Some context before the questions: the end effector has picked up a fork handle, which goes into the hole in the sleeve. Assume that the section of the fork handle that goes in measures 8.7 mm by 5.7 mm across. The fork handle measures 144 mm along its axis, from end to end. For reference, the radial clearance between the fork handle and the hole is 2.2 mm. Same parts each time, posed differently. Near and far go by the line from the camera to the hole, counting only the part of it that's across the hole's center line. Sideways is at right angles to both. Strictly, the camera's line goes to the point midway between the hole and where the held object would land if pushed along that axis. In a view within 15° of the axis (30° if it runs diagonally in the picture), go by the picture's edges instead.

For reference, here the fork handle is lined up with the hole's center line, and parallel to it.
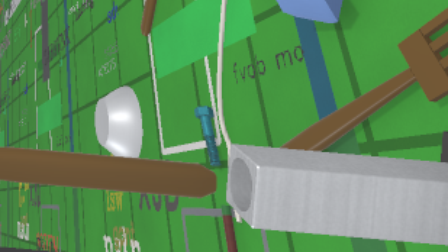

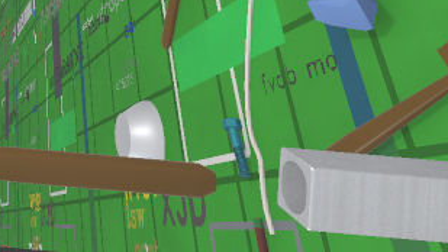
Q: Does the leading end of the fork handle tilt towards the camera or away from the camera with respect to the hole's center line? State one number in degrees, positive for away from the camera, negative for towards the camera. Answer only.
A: 0
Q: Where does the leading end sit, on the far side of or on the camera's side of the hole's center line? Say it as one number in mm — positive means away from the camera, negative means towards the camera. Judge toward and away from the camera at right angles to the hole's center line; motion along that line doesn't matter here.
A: -1.1
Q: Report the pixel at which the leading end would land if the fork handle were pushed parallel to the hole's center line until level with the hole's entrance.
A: (296, 188)

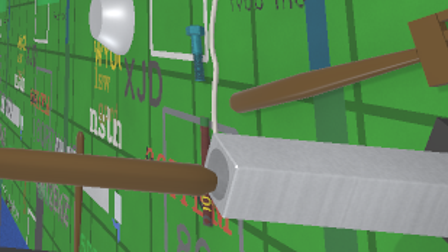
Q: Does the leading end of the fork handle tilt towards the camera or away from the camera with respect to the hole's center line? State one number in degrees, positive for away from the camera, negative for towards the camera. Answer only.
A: 0
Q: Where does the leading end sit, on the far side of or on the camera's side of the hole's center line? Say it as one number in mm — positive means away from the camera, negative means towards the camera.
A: 1.7
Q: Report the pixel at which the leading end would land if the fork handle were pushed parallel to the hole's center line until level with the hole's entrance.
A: (215, 181)

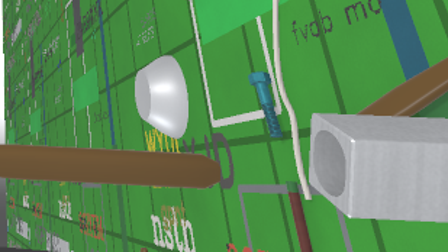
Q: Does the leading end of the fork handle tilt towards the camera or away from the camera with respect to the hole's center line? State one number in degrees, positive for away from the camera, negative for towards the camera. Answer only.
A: 1
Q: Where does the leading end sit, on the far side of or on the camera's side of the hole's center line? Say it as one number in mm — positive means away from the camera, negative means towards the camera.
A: 33.1
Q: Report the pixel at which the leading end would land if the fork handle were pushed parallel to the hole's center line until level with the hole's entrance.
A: (254, 173)

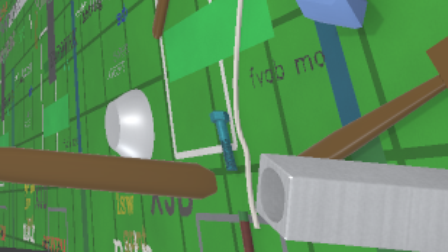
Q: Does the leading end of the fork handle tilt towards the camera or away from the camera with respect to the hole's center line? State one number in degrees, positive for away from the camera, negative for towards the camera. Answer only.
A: 0
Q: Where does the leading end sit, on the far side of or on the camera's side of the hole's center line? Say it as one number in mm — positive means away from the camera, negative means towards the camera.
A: 2.2
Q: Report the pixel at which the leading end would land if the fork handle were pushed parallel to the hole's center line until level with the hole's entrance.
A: (265, 186)
